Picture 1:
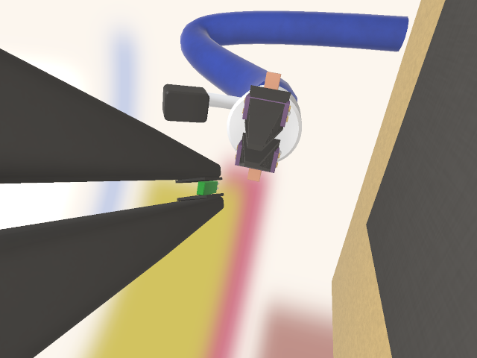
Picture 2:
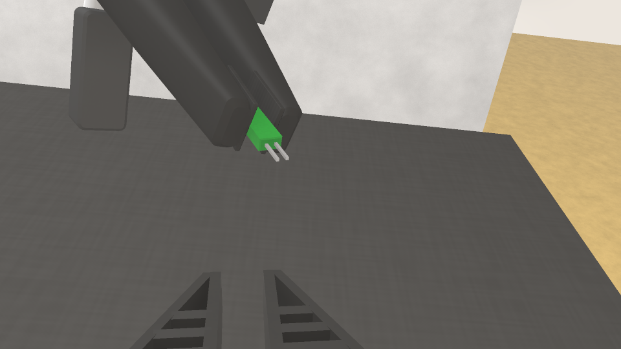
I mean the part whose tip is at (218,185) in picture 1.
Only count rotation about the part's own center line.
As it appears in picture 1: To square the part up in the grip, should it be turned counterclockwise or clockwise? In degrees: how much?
Counterclockwise, 15.1°
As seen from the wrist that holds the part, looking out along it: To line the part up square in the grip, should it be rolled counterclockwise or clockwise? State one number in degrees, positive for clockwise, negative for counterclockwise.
-15.1
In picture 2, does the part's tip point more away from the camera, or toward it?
Toward
